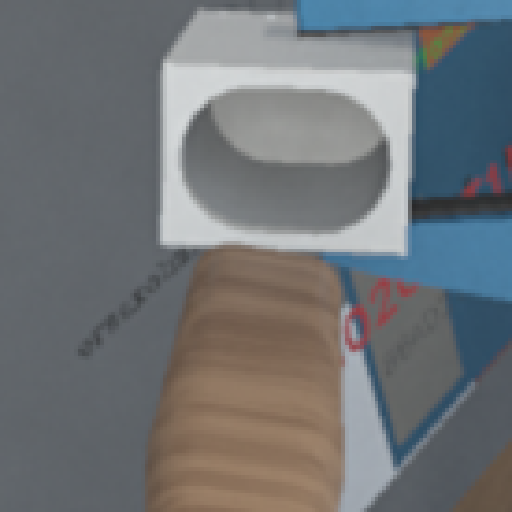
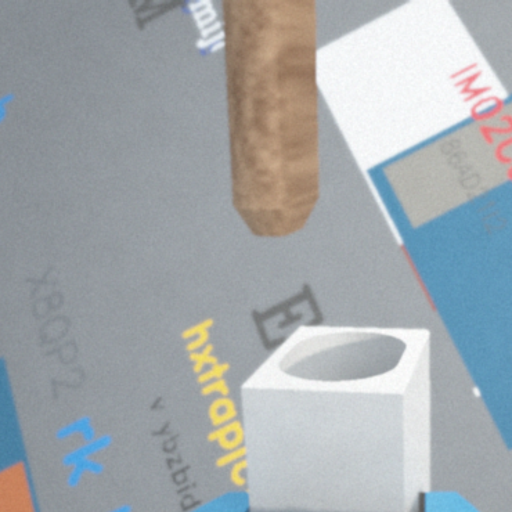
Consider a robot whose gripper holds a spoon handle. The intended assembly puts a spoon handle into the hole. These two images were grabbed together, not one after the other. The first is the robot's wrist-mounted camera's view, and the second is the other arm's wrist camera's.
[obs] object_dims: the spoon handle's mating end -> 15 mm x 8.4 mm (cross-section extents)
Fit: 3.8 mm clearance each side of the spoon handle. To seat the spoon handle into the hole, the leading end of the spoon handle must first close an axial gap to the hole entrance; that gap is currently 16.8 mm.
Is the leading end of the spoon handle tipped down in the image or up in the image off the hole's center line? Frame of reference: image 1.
down

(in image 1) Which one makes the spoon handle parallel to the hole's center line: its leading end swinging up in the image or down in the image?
up

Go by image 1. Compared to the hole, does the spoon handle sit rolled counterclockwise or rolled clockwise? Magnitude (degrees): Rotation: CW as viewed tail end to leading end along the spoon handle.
clockwise, 8.4 degrees

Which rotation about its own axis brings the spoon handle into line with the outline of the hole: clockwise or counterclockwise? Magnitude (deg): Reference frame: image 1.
counterclockwise, 8.4 degrees

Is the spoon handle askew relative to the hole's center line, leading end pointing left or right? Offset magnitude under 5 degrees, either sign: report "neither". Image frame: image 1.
neither

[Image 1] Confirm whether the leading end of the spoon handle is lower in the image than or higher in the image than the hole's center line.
lower

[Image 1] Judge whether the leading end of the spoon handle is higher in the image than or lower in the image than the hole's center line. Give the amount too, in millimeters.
lower, 9 mm

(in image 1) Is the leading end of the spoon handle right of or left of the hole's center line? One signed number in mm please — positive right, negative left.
-1

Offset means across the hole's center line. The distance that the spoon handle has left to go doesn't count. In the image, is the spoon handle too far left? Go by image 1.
Yes
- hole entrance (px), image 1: [285, 161]
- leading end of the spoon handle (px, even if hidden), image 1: [266, 279]
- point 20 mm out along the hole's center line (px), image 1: [272, 205]
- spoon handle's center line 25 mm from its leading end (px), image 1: [259, 346]
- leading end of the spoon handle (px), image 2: [278, 230]
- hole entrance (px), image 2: [344, 354]
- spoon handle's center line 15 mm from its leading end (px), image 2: [274, 113]
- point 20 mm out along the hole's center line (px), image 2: [339, 206]
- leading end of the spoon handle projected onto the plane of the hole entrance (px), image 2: [285, 350]
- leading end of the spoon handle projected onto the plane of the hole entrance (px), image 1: [277, 237]

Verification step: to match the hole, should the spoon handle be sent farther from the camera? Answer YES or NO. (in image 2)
NO

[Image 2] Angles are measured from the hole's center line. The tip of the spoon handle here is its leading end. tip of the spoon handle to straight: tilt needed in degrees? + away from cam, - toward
-2.8°

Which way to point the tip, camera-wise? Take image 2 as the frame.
Toward the camera.
